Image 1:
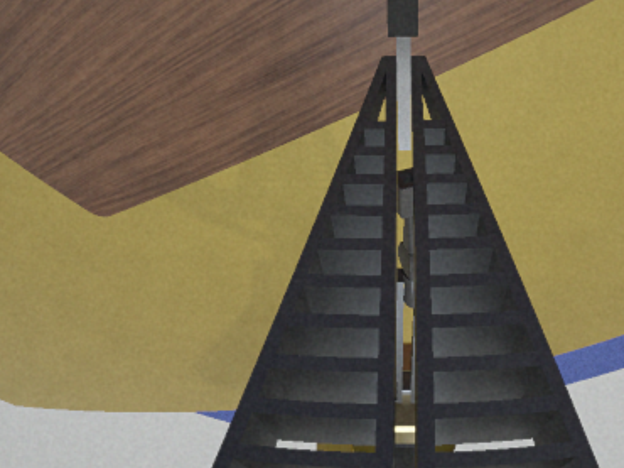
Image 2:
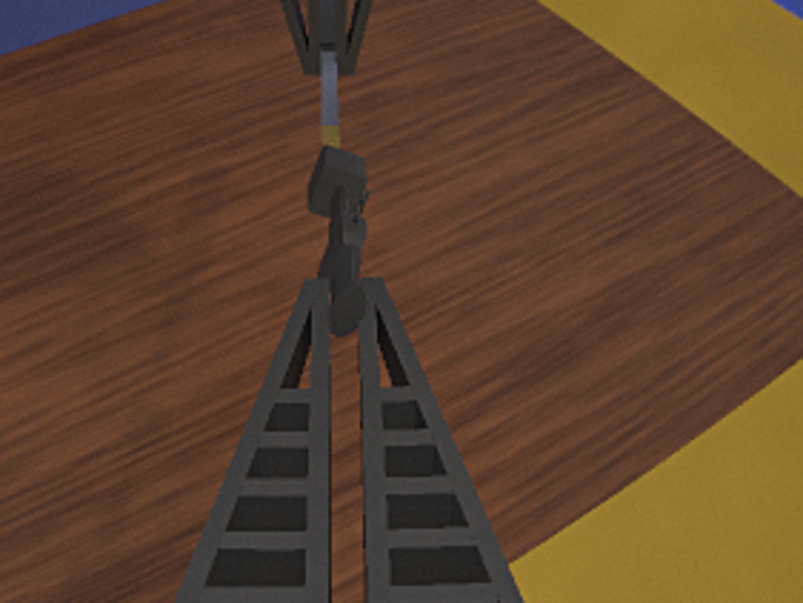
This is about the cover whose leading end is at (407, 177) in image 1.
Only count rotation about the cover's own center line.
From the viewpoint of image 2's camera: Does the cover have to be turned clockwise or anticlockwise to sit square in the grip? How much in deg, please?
Anticlockwise, 21 degrees
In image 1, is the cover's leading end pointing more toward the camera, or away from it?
Toward
